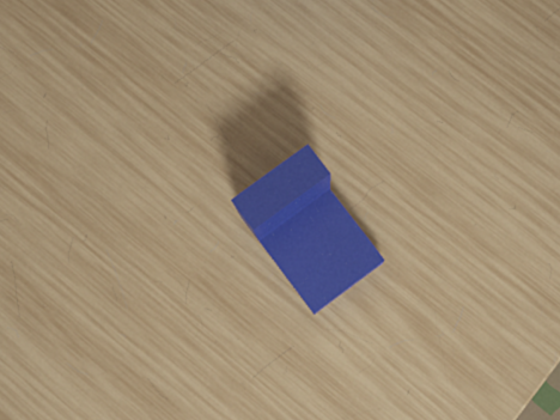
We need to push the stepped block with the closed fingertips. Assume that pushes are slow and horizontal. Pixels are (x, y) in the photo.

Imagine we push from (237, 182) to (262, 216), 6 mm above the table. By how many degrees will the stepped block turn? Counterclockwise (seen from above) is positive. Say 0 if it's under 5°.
14
